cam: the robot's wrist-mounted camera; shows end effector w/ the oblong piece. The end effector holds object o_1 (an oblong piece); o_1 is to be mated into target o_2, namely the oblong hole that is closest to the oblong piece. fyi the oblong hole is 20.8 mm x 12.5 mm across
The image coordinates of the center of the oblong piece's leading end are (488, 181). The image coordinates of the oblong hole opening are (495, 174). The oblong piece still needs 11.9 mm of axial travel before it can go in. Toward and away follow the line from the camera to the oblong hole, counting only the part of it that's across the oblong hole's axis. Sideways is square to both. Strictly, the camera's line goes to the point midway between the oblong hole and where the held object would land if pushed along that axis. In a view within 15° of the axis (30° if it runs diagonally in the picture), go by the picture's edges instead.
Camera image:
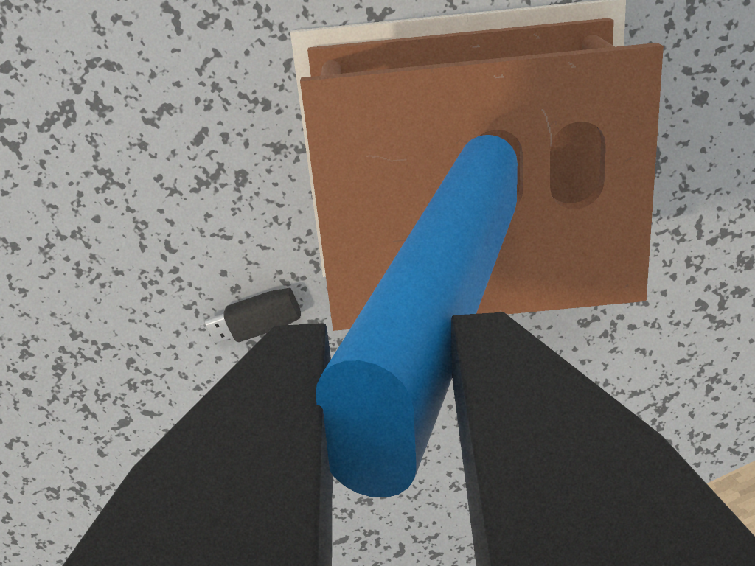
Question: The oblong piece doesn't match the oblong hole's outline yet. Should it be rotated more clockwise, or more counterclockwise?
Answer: It should be rotated more counterclockwise.
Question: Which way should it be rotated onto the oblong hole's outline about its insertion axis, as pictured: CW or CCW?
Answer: CCW
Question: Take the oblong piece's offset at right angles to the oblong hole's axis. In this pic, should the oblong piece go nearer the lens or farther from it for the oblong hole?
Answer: Farther
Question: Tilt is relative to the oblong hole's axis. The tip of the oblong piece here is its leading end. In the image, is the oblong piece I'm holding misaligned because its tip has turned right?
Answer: Yes
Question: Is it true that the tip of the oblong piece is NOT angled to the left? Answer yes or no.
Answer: yes
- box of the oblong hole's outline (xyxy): [467, 129, 523, 216]
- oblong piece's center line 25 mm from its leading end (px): (465, 227)
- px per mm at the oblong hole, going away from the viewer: 4.1
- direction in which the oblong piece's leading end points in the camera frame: [0.28, -0.45, 0.85]
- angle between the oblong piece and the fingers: 23°
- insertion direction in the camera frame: [-0.03, -0.44, 0.89]
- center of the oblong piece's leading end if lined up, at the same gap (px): (504, 192)
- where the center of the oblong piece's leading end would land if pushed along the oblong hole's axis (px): (480, 163)
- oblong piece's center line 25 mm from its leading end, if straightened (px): (509, 226)
